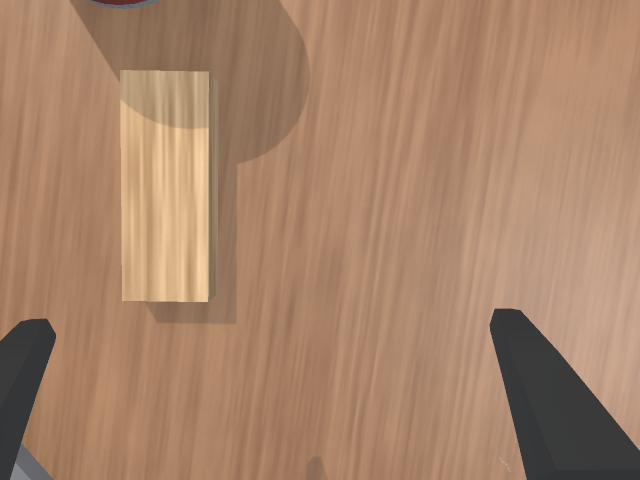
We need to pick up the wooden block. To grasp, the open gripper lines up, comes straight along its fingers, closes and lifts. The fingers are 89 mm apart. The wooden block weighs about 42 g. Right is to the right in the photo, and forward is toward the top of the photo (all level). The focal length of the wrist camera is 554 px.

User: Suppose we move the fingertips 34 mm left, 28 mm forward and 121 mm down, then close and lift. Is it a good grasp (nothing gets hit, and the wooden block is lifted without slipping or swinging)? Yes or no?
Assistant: Yes

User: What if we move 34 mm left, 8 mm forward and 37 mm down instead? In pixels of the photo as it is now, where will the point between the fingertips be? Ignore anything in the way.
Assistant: [156, 263]

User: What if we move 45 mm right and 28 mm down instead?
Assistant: [459, 297]

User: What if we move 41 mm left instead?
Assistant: [67, 321]

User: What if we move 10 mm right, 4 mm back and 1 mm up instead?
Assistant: [321, 340]
